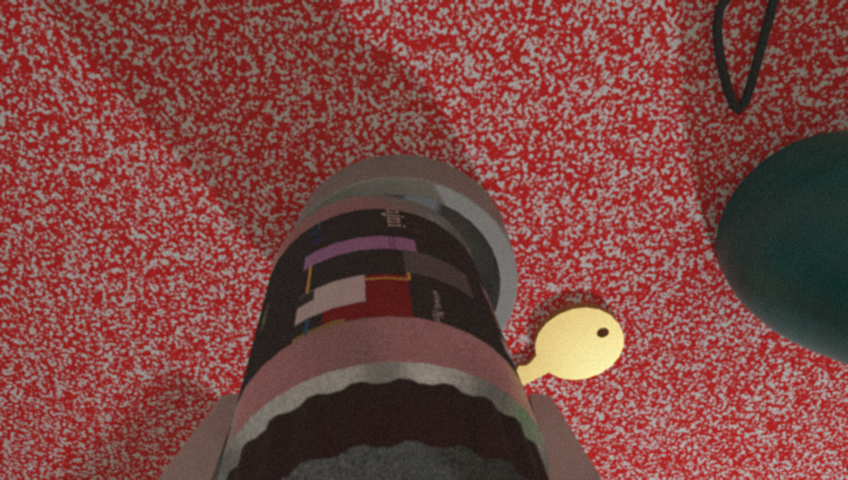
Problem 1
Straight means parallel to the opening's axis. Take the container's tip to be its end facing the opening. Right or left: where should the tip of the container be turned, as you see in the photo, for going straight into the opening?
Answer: right
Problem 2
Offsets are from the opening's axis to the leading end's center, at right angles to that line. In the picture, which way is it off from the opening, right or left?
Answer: left
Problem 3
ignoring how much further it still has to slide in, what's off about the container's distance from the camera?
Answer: it's too close
